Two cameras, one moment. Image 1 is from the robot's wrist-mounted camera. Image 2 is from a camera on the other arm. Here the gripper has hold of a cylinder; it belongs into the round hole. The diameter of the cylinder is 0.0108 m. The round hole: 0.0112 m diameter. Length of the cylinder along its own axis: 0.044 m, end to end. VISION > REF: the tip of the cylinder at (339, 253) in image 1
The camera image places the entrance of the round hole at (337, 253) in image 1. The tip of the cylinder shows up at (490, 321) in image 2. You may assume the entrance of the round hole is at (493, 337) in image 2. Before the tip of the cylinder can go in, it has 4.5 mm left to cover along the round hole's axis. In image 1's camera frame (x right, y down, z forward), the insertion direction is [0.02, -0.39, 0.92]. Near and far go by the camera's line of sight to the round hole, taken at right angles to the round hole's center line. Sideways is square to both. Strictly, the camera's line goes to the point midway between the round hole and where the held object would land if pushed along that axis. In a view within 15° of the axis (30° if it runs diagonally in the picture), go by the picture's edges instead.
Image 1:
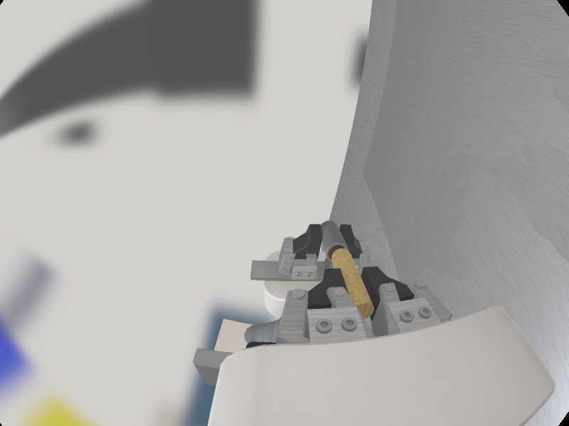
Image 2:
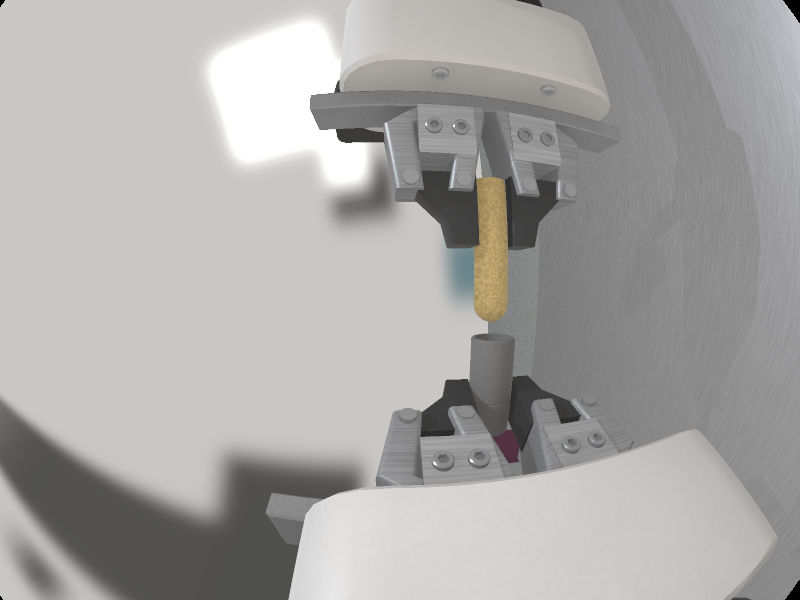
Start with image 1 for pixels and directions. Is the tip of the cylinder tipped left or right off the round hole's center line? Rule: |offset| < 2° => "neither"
neither

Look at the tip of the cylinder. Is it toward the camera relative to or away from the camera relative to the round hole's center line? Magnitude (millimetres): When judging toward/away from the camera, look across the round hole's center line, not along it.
toward, 2.8 mm

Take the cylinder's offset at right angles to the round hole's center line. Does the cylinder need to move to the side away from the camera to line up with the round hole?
Yes

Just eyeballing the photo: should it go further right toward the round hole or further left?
It should go further left.

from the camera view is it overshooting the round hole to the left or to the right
to the right

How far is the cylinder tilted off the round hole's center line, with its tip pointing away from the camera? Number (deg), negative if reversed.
0
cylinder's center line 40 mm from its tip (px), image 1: (358, 305)
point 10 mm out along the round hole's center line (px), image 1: (341, 263)
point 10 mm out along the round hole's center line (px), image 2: (494, 304)
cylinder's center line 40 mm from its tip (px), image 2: (488, 194)
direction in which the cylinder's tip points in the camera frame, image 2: [0.00, 1.00, 0.08]
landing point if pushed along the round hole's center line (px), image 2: (489, 335)
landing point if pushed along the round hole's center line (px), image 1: (337, 248)

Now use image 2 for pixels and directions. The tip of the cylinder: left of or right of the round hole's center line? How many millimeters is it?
left, 1.1 mm

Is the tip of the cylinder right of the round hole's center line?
no
